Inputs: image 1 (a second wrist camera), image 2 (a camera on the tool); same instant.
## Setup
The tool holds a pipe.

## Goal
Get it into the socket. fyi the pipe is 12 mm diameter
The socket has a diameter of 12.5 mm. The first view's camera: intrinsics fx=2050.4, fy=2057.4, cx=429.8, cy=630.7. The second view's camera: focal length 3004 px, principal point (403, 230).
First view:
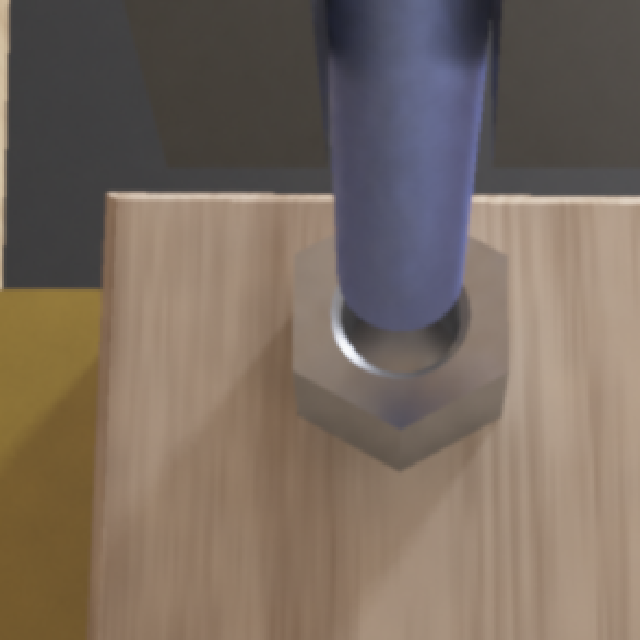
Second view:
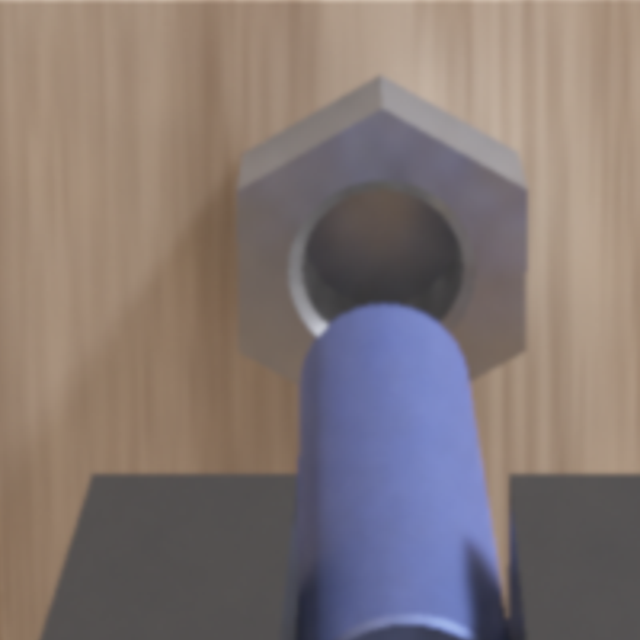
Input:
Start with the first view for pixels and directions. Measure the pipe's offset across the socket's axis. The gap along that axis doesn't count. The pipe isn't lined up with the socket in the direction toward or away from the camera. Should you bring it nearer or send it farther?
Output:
Farther
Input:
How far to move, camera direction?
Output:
4 mm away from the camera.
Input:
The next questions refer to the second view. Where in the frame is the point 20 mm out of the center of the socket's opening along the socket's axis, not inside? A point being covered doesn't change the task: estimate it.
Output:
(386, 343)
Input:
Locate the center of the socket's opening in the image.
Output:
(382, 271)
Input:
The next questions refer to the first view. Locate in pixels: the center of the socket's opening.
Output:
(400, 312)
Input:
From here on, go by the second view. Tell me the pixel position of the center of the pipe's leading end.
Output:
(383, 385)
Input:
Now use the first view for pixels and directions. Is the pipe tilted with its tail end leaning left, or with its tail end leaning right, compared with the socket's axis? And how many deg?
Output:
1 degree right
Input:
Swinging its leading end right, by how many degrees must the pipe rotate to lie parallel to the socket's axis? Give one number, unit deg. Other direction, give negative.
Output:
1
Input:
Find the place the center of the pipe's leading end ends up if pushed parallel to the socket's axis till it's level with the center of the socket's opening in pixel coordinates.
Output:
(399, 345)
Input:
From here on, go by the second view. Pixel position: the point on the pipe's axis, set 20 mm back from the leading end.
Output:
(390, 478)
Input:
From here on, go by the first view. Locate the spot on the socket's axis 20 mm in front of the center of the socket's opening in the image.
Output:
(401, 227)
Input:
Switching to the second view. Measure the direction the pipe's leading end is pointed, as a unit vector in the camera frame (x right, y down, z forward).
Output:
[-0.03, -0.25, 0.97]
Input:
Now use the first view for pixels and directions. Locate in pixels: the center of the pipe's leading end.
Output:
(400, 271)
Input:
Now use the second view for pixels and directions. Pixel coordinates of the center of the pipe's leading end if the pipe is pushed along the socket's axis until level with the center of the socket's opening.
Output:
(380, 317)
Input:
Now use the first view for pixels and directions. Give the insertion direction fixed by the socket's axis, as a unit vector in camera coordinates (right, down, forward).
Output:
[-0.02, 0.25, 0.97]
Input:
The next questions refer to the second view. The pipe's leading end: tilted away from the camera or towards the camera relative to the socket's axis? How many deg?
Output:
1 degree towards
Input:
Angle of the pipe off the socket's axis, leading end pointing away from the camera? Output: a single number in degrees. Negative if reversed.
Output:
-1
